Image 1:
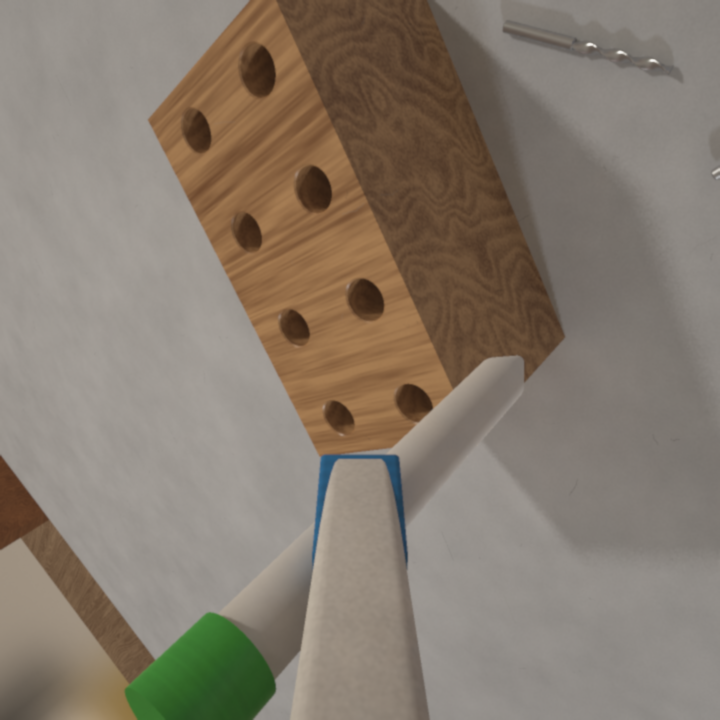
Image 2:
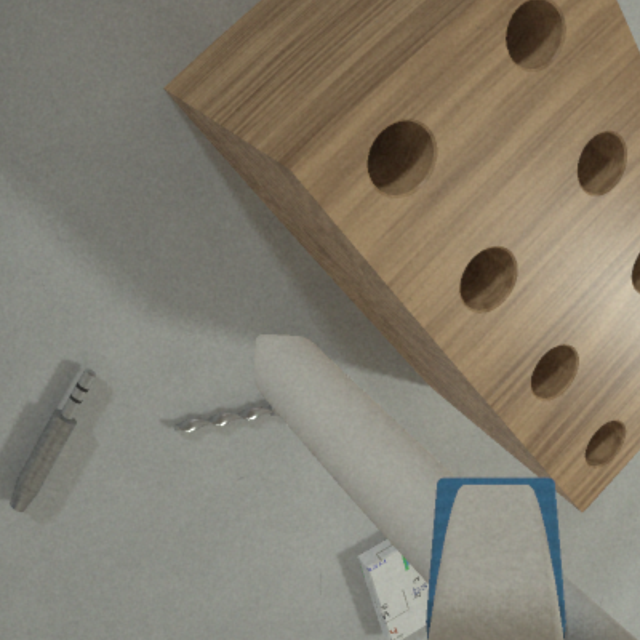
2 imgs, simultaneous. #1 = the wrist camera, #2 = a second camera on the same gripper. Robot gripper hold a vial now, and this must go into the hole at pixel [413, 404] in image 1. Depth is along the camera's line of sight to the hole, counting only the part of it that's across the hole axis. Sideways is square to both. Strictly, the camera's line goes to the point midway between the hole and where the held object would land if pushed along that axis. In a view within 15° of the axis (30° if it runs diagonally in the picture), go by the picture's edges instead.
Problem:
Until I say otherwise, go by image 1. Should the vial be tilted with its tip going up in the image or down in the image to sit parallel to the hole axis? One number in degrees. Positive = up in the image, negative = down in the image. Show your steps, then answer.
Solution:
Tip at (518, 361)
50 mm back along its center line: (412, 471)
If it were straight, that would be at (411, 470)
The difference has a component of 1.5 px down in the image
At about 5.36 px/mm, that's 1.5 / 5.36 = 0.3 mm
Its tail end leans asin(0.3 / 50) = 0° that way
Final answer: 0
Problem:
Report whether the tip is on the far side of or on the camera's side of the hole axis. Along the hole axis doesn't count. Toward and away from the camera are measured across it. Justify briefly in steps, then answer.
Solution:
Image 1: tip at (518, 361), hole at (413, 404)
Image 2: tip at (262, 341), hole at (402, 159)
Let g be the gap along the axis, d the offset away from image 1's camera, and s the offset downward in image 1
s ≈ 10.9 mm
In image 1 it looks -26.8 mm out along the axis: 0.71 g + 0.71 d - 0.03 s = -26.8
In image 2 it looks 38.1 mm across the axis (down is positive): -1.0 d + 0.04 s = 38.1
Solving: g = 0.4 mm, d = -37.7 mm
Final answer: Camera's side
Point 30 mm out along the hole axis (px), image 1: (352, 457)
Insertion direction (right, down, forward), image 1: [0.59, -0.41, 0.69]
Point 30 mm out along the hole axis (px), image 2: (509, 213)
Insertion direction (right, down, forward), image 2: [-0.59, -0.41, 0.69]
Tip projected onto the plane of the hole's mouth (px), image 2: (262, 341)
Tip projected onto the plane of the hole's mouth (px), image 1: (518, 360)
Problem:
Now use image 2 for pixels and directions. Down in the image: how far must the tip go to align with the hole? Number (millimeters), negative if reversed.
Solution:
-39.2
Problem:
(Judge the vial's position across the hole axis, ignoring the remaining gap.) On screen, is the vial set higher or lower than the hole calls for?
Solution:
lower
